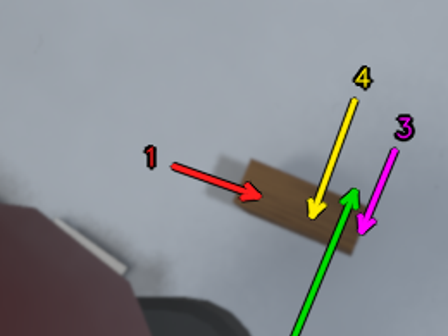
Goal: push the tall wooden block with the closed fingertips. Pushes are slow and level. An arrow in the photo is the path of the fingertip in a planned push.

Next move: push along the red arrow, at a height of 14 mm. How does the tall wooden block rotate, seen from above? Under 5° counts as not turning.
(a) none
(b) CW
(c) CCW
a
